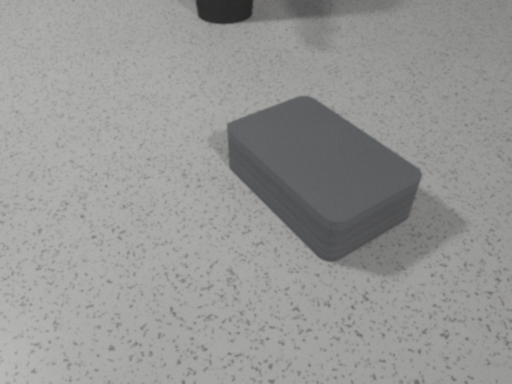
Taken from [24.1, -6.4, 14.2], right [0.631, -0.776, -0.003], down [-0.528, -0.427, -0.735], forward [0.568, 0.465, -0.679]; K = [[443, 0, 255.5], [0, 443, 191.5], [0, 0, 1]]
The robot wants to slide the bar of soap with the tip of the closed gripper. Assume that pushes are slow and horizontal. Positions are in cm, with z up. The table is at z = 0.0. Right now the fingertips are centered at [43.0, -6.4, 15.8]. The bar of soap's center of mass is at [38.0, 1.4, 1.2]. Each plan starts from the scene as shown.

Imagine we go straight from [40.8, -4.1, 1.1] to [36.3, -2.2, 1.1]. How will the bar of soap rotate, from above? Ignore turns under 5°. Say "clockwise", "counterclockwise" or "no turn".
clockwise

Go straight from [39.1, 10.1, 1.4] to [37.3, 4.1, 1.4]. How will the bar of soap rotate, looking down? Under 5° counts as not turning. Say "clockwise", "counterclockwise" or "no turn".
counterclockwise

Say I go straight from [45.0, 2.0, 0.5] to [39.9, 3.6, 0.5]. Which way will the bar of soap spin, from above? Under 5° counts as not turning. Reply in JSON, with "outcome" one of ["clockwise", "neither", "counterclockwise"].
{"outcome": "counterclockwise"}

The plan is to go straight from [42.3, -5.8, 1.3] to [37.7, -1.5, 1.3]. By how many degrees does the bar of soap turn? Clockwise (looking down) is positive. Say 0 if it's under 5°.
18

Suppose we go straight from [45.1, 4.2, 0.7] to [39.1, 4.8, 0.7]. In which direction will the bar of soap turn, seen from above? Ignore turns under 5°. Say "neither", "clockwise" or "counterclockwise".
counterclockwise
